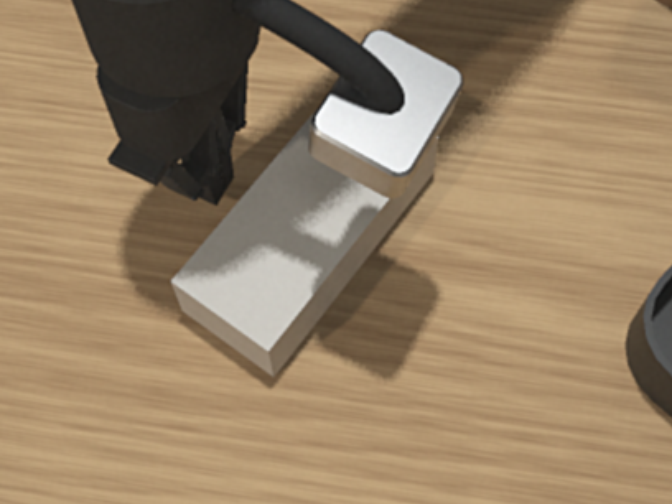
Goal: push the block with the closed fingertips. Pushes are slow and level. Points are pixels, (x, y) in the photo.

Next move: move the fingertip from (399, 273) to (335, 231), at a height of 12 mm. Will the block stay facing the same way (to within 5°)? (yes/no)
no
